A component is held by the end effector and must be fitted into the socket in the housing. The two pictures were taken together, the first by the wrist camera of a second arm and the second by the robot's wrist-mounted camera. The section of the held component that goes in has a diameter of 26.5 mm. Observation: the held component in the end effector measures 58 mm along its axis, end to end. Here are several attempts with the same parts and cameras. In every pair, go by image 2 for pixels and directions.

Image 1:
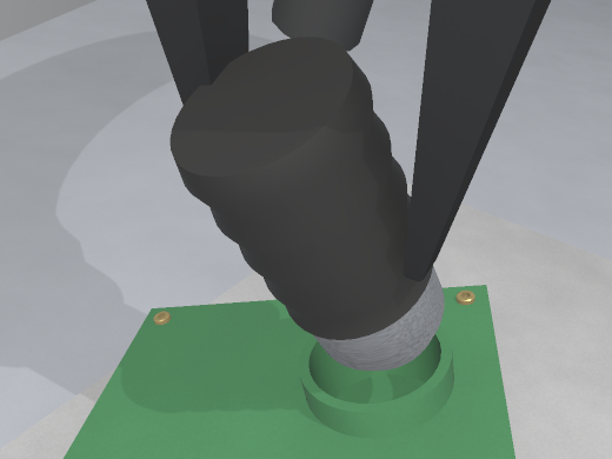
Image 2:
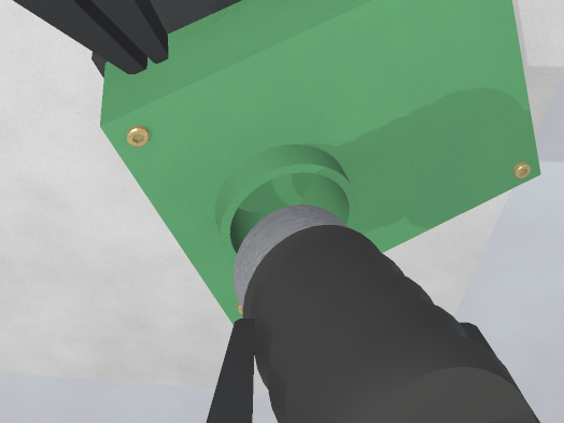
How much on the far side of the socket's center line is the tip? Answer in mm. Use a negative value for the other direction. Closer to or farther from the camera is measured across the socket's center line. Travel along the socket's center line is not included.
+3
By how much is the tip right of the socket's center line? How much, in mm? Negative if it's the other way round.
-3
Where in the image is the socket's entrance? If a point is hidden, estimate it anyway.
(291, 223)
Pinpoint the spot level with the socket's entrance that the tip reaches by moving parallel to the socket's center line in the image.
(281, 236)

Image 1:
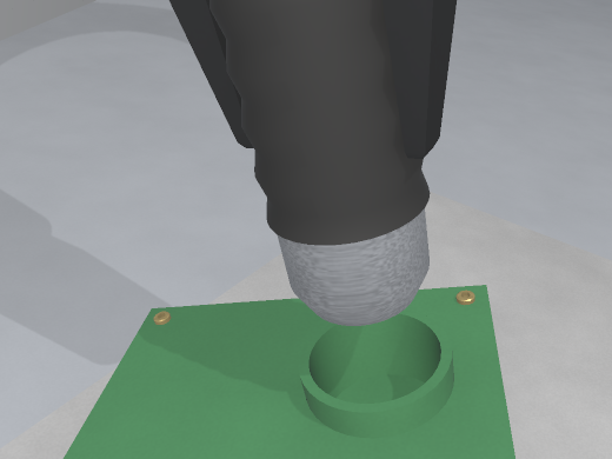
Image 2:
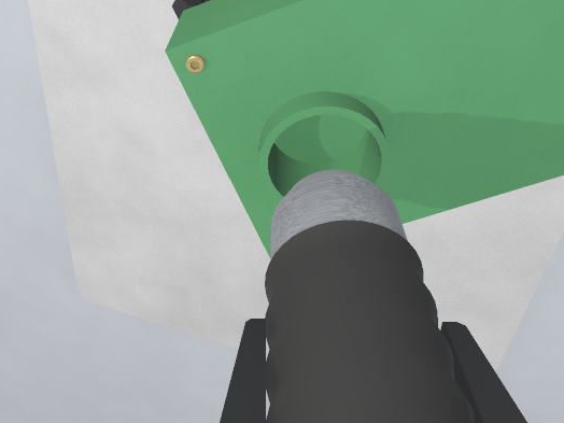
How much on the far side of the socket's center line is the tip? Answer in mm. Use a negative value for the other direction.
0
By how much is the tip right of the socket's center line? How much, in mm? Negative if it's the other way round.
0
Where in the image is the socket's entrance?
(324, 164)
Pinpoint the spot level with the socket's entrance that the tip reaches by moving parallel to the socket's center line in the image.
(324, 164)

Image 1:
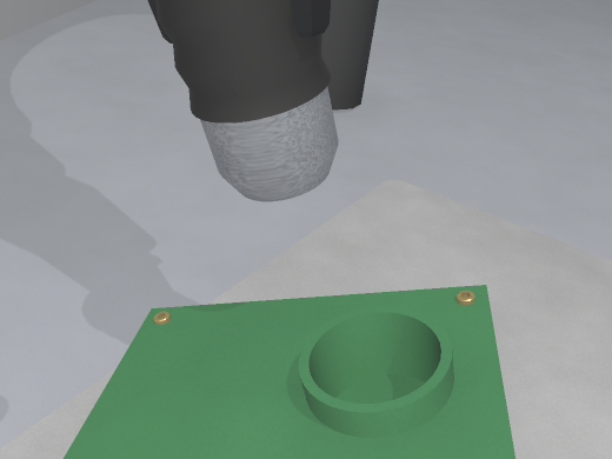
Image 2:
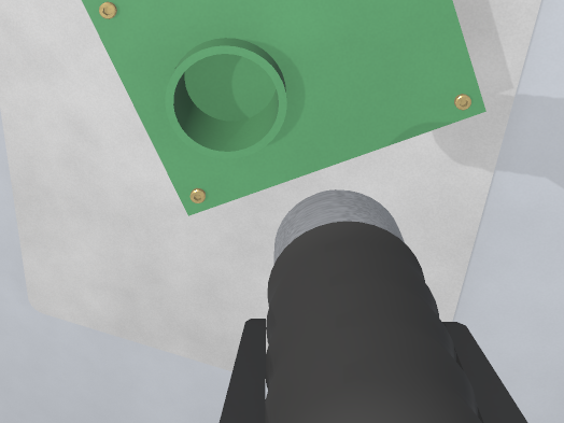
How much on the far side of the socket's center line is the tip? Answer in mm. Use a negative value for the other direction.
+18
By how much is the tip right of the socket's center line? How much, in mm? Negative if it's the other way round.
+25
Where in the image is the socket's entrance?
(226, 104)
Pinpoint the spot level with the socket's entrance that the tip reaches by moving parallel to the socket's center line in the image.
(321, 163)

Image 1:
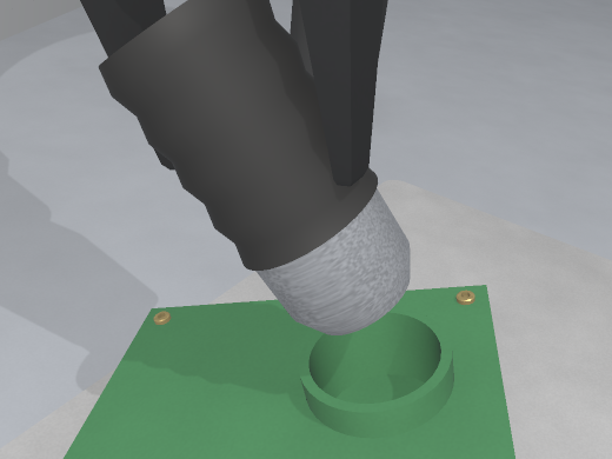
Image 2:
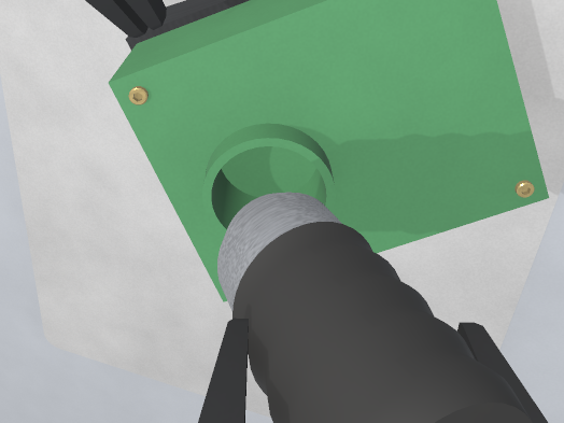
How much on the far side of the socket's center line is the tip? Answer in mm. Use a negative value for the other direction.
0
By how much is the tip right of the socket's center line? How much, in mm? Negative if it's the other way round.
0
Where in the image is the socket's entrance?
(268, 197)
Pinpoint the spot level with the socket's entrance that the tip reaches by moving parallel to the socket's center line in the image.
(269, 196)

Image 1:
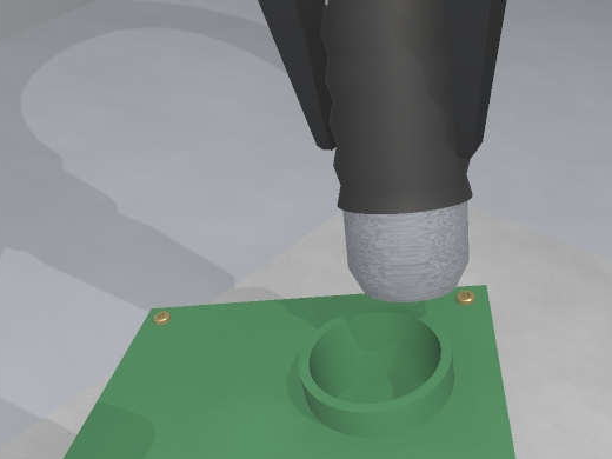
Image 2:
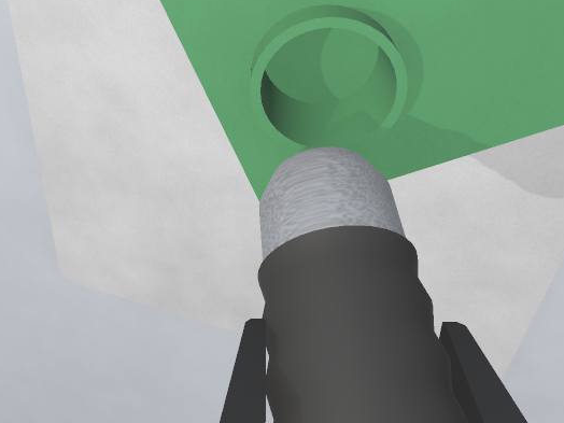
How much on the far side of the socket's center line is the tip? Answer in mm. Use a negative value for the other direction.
+17
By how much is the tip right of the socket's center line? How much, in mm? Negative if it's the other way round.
-5
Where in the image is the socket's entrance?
(328, 91)
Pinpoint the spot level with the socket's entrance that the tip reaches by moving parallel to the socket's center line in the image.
(319, 164)
